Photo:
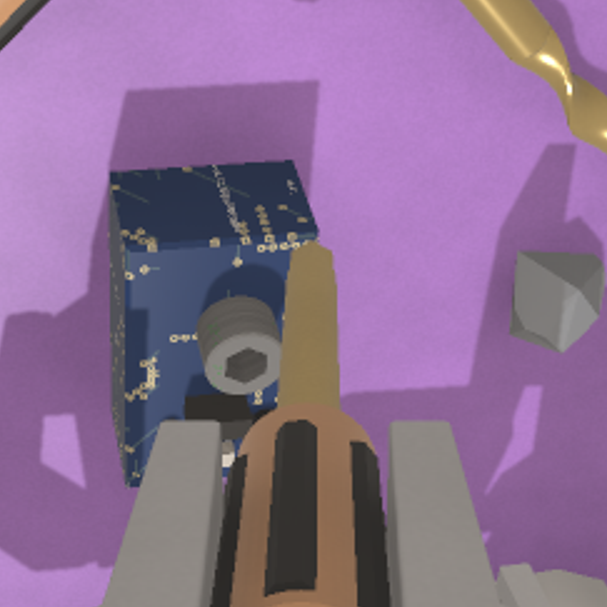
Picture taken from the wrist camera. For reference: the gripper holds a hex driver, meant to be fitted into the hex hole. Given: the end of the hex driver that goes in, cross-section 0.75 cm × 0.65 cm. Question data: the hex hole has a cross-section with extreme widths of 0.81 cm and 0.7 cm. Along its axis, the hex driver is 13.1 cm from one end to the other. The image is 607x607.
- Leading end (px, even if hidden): (311, 262)
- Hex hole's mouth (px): (246, 365)
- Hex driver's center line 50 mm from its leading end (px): (309, 366)
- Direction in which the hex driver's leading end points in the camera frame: [0.00, -0.32, 0.95]
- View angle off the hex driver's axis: 15°
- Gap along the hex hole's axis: 4.2 mm
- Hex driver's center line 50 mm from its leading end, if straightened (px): (393, 493)
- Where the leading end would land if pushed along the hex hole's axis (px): (306, 246)
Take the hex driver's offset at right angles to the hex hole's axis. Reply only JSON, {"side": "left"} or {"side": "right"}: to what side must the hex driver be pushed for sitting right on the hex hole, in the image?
{"side": "left"}
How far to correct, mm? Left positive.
15.1 mm
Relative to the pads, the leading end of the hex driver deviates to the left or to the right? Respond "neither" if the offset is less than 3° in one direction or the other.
neither
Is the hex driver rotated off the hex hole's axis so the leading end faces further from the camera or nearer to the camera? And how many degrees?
Further, 26°
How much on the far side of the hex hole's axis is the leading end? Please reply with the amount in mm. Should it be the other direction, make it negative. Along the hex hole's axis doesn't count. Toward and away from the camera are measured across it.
-20.9
